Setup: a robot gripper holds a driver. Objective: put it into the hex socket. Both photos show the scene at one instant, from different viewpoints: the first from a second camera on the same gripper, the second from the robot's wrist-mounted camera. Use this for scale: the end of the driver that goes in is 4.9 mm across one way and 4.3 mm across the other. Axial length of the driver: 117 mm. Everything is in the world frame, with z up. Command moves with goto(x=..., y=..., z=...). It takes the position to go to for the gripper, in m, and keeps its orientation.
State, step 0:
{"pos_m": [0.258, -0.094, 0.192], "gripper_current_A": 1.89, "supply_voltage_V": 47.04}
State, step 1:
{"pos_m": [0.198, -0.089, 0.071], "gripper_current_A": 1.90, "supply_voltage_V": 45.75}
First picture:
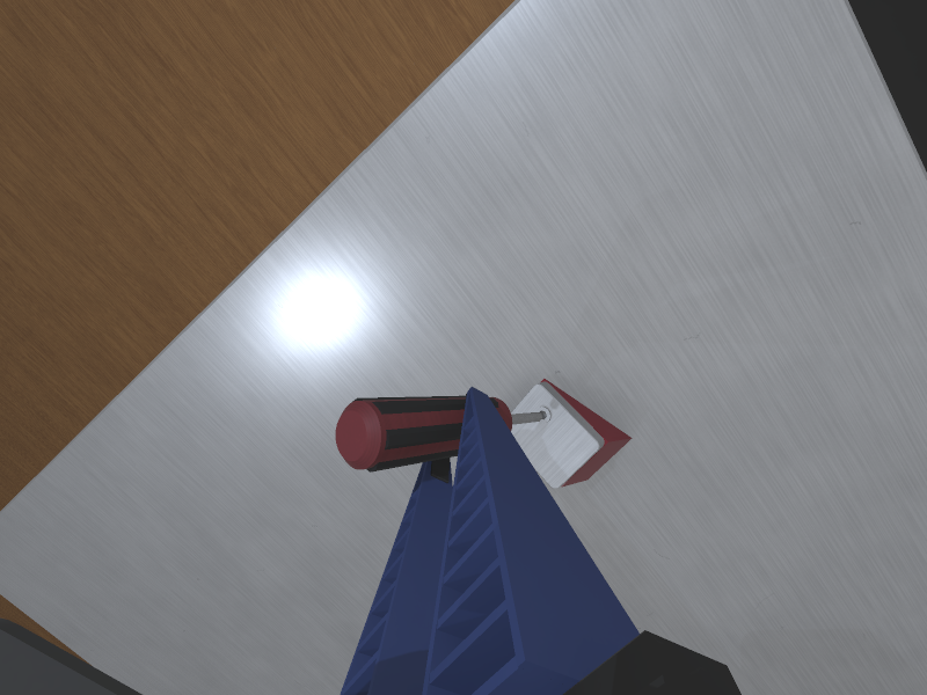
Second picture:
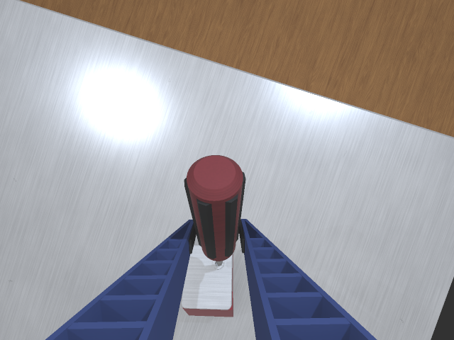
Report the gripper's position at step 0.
[0.258, -0.094, 0.192]
